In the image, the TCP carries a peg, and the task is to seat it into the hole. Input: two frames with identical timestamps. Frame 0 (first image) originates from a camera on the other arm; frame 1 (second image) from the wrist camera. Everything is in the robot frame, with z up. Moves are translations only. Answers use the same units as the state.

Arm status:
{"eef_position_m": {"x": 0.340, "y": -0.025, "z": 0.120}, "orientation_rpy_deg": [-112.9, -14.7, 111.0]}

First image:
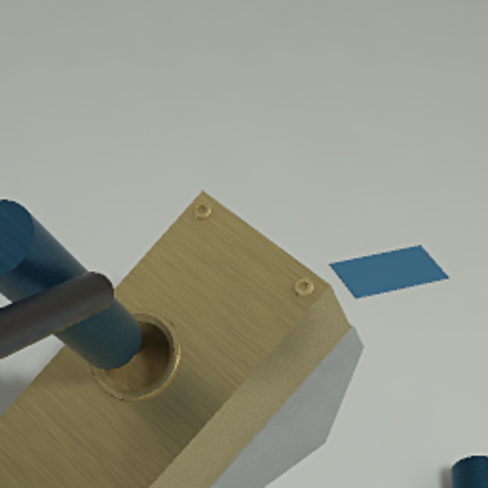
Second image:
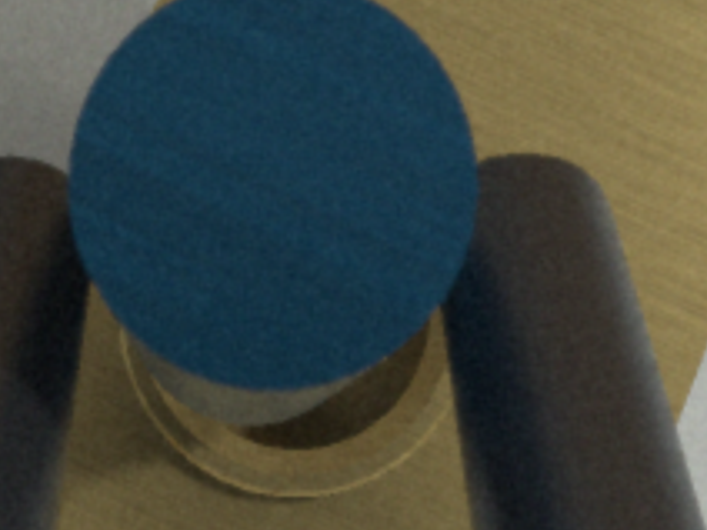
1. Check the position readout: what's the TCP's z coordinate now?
0.120
